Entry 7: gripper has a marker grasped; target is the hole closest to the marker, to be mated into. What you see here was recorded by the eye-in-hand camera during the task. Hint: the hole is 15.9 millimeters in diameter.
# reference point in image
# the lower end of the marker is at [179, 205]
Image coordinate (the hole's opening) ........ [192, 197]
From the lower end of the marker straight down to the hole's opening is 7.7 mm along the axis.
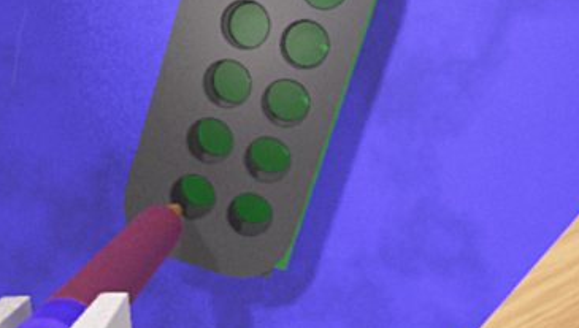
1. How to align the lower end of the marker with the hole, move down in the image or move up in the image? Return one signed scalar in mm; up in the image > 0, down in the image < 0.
1.0

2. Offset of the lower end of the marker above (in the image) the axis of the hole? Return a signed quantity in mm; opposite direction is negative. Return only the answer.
-1.0

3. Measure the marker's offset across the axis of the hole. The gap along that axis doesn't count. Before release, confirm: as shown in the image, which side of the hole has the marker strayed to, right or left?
Left

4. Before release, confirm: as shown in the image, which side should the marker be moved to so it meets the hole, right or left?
Right
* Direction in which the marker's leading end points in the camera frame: [0.01, -0.19, 0.98]
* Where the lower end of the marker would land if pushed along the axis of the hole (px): [184, 200]
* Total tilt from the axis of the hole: 0 degrees
